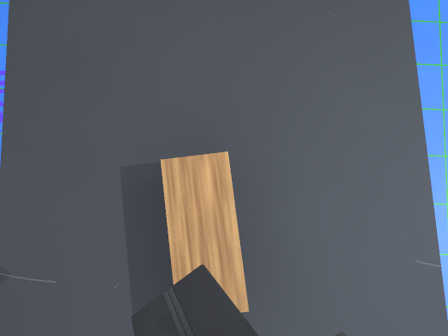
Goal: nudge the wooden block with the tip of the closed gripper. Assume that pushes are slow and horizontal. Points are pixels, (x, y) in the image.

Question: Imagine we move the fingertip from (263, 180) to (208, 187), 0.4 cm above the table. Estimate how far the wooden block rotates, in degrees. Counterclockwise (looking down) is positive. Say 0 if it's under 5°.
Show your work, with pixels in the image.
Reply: In the image, it goes mostly left.
The center of mass is at (203, 233).
The push's line passes above the center of mass.
Pushing left, above the center of mass, turns it counterclockwise.
Answer: 12
